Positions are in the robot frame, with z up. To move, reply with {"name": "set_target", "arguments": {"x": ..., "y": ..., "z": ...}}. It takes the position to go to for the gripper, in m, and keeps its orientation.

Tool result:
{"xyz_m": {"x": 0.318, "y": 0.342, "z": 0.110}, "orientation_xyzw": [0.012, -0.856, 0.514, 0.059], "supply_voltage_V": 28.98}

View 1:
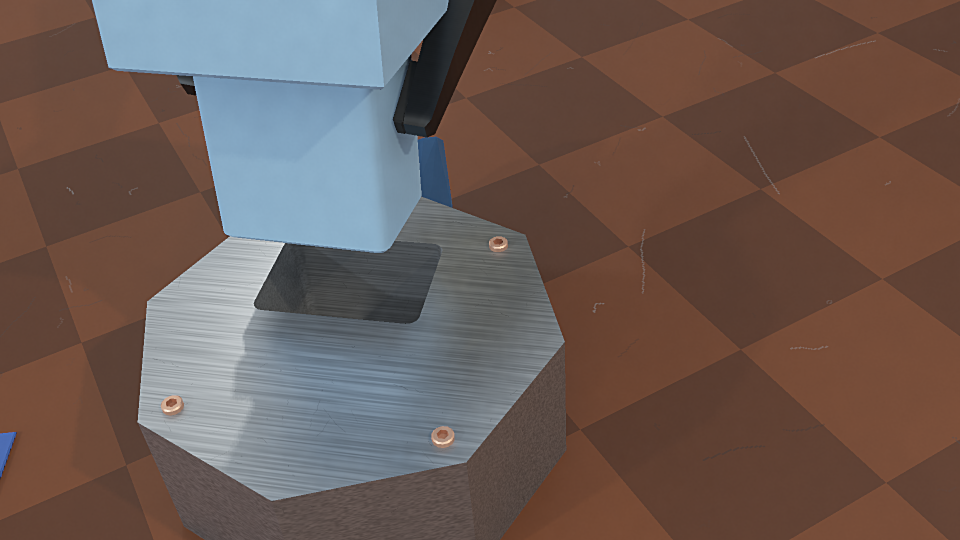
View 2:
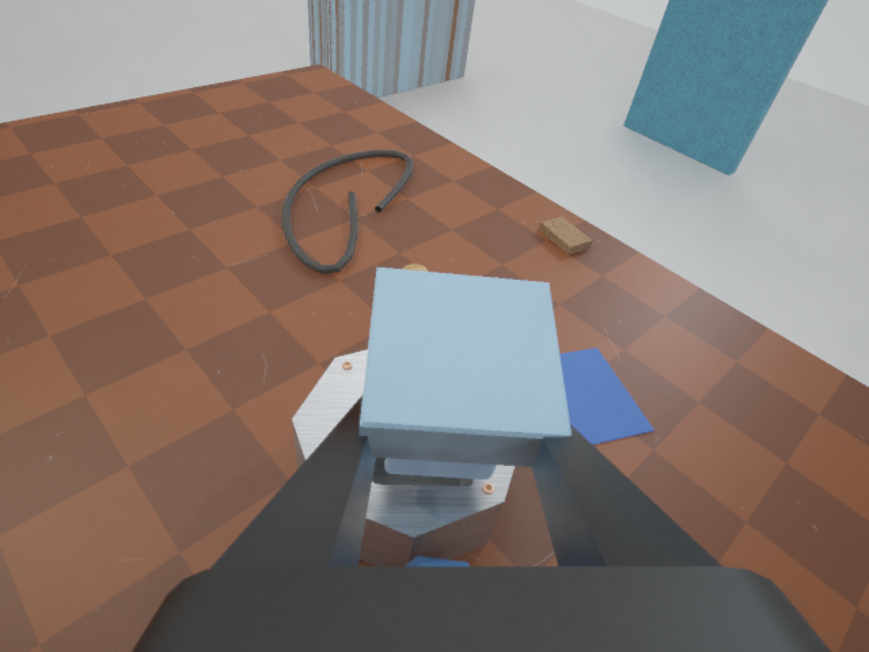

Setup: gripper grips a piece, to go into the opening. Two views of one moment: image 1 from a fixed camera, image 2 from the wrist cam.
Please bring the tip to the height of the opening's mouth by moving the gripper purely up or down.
{"name": "set_target", "arguments": {"x": 0.318, "y": 0.342, "z": 0.095}}
